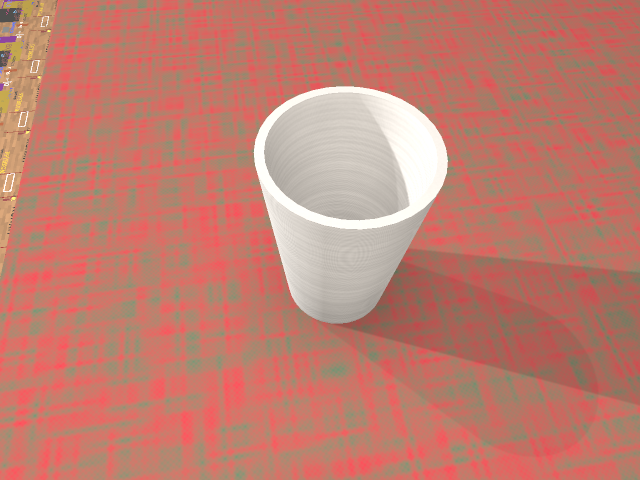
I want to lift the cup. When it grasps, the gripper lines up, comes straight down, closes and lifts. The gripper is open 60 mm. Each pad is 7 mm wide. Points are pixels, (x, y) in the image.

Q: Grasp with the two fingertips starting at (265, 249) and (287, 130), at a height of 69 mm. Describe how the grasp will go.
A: It slips out as the fingers close.
